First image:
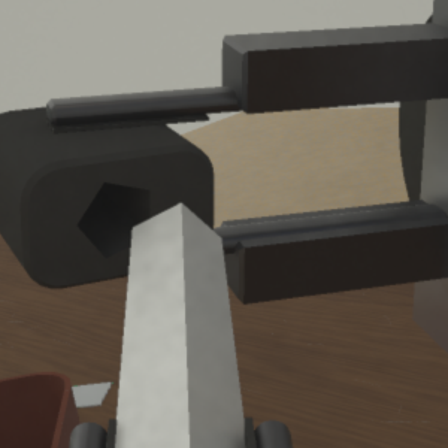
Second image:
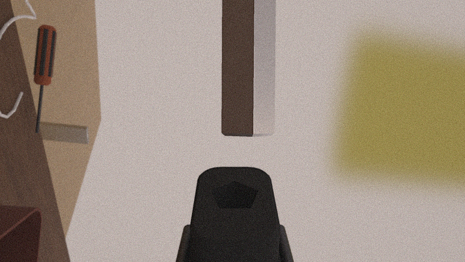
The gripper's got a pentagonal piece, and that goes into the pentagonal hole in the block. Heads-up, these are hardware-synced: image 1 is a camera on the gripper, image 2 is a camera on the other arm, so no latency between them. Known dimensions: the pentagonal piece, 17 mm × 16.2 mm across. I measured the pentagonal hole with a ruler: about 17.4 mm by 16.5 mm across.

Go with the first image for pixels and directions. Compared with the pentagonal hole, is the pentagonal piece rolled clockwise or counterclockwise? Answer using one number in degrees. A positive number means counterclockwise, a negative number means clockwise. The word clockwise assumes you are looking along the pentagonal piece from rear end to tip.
-26

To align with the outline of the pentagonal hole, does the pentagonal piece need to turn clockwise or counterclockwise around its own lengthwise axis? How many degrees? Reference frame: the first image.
26° counterclockwise

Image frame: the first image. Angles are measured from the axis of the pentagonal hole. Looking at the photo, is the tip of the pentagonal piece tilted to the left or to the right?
To the right.

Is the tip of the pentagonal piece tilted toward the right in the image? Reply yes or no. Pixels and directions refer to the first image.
yes

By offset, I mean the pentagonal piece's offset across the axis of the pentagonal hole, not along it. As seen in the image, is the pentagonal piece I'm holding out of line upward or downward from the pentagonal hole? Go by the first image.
upward

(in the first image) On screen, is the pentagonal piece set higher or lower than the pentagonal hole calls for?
higher
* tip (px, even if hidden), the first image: (175, 244)
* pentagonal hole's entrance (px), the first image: (117, 218)
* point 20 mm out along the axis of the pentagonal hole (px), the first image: (153, 254)
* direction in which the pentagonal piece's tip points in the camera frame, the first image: [-0.02, -0.27, 0.96]
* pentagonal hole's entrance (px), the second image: (234, 195)
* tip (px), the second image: (246, 135)
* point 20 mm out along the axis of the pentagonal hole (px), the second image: (235, 145)
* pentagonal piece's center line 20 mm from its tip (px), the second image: (246, 72)
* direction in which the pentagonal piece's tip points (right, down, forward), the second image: [-0.01, 1.00, 0.03]
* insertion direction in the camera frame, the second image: [0.00, 0.91, 0.41]
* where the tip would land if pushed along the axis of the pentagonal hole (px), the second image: (245, 199)
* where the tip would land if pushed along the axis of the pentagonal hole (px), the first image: (129, 201)
